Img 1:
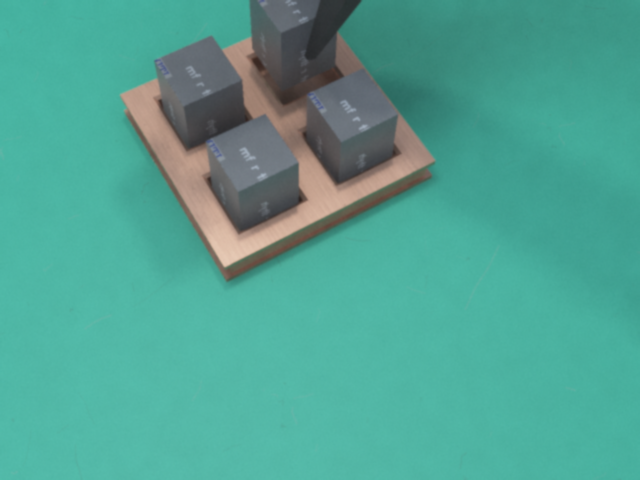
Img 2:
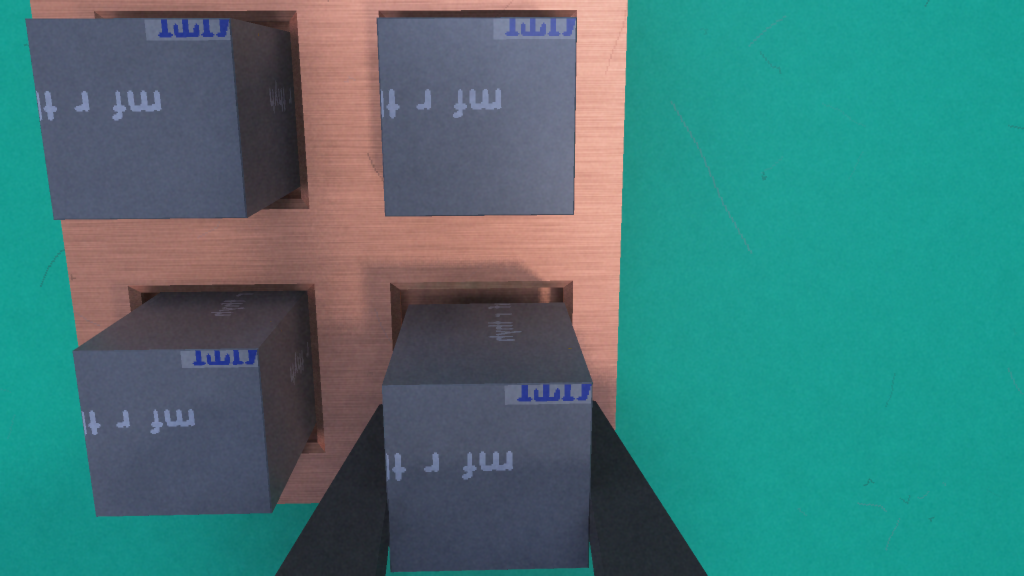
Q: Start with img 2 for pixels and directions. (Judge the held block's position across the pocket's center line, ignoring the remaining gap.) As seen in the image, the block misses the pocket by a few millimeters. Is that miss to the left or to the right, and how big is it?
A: To the right, 1.0 mm

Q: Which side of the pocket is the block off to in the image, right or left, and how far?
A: Right, 1.0 mm

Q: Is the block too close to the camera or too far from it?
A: Too close
